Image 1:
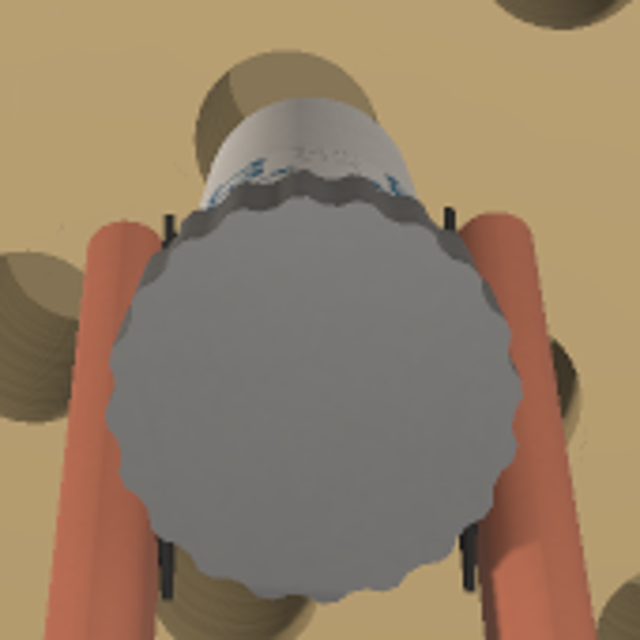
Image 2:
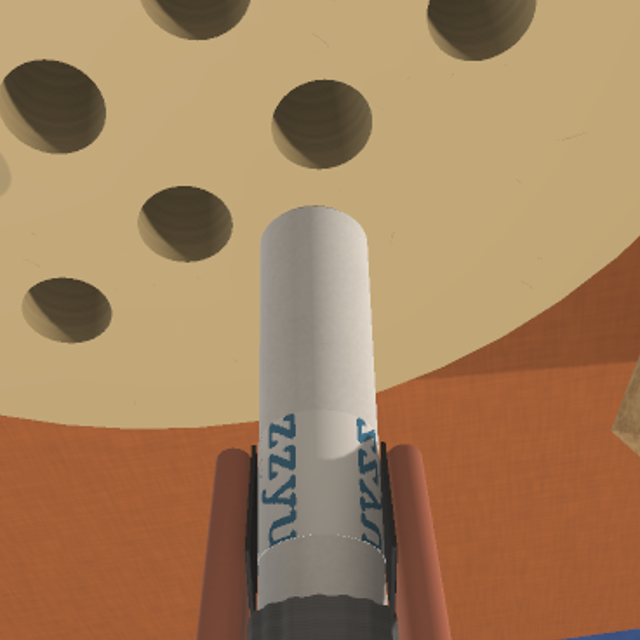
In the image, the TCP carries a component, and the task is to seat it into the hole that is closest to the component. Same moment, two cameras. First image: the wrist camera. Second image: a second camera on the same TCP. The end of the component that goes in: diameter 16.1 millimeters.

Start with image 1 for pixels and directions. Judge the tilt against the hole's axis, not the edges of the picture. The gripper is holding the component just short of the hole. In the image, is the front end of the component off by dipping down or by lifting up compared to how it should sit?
down
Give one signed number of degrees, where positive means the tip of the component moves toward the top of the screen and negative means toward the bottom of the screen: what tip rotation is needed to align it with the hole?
7
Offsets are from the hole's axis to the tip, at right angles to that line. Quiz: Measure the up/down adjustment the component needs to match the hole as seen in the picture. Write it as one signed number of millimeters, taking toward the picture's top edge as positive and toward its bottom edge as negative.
-1.6 mm
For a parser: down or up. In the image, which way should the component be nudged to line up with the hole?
down
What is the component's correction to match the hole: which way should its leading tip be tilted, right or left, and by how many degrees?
Right, 4 degrees
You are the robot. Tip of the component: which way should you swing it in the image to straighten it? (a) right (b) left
a
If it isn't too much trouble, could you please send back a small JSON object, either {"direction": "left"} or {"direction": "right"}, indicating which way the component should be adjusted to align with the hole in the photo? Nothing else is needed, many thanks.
{"direction": "left"}
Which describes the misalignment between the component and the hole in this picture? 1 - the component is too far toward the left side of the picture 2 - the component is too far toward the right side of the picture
2
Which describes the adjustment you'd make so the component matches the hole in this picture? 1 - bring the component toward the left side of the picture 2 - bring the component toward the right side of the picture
1
